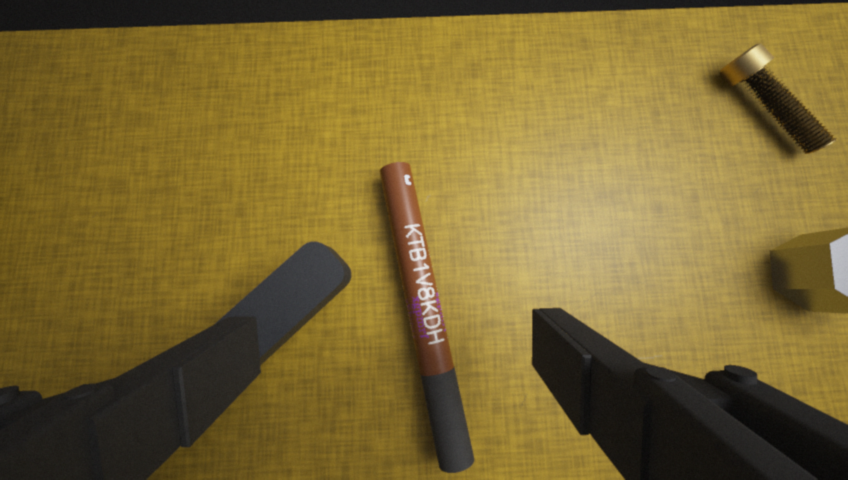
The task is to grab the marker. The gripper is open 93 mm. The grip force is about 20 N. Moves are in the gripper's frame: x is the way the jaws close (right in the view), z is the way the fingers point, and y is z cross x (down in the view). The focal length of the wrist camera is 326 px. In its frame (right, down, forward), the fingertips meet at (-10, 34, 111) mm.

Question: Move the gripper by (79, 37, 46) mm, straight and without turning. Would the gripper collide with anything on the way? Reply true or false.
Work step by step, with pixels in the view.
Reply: Path of the gripper's tip: (395, 340) to (564, 368)
Height above the table: 51 mm to -3 mm
After 70 mm, a finger hits the marker at (424, 379).
Answer: true

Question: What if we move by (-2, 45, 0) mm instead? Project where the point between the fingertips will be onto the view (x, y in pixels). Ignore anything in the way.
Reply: (395, 461)

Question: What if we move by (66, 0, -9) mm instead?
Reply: (603, 346)
